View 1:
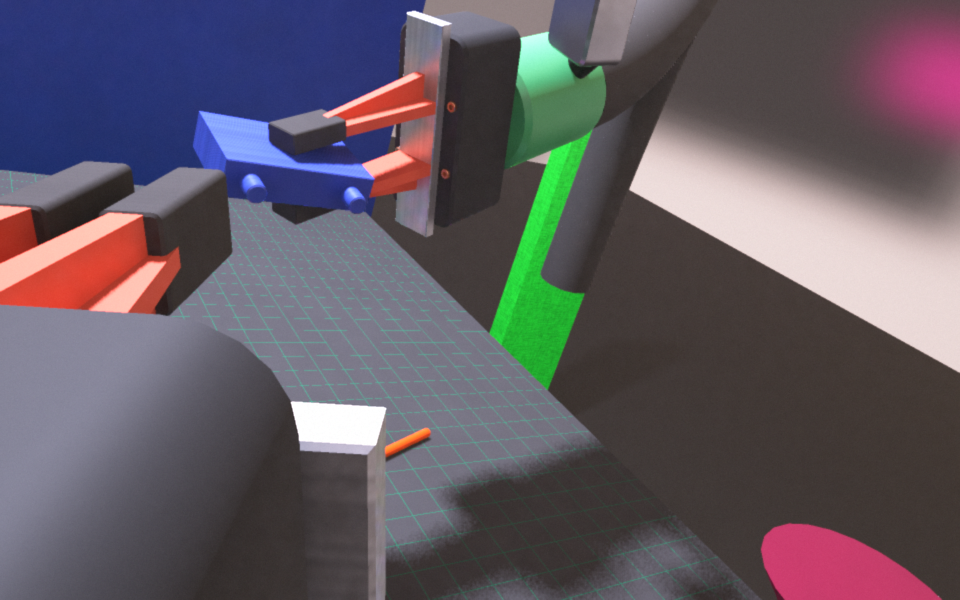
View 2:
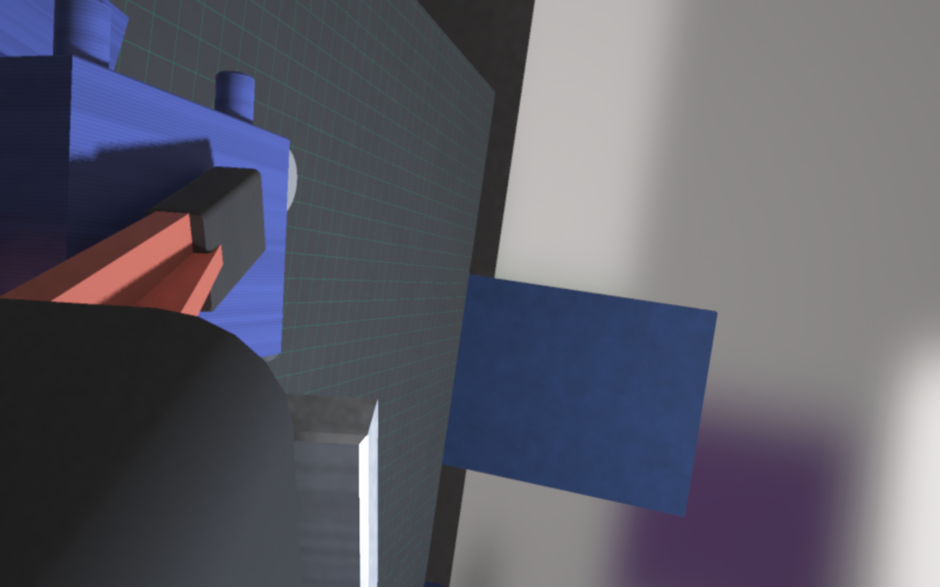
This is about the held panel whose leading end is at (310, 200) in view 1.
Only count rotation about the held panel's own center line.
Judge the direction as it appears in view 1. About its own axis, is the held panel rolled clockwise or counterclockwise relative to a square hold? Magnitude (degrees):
15 degrees clockwise
